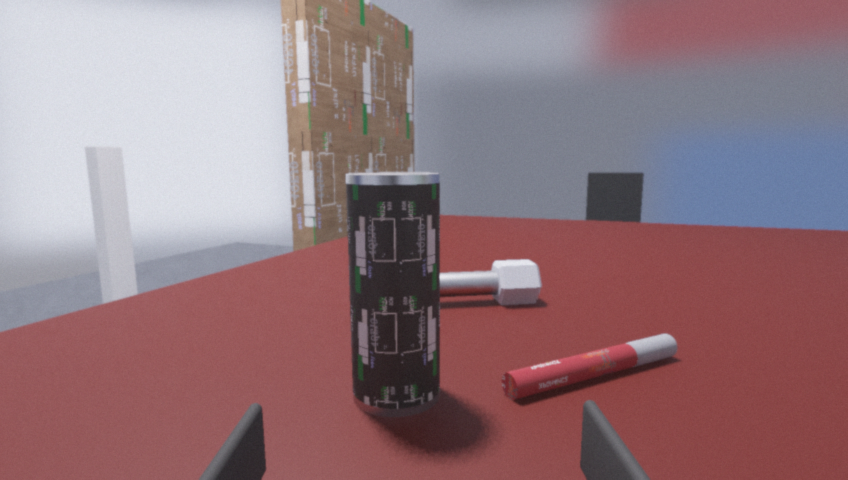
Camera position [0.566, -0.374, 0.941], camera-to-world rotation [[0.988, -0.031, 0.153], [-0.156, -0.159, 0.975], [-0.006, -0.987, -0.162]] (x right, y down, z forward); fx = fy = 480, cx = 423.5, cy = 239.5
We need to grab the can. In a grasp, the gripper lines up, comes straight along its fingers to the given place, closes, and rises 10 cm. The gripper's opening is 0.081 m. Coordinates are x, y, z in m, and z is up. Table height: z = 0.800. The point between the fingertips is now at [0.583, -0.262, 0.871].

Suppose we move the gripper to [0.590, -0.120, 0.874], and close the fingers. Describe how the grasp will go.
It slips out as the fingers close.

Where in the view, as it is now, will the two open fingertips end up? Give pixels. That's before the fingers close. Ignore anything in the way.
[320, 286] and [469, 285]
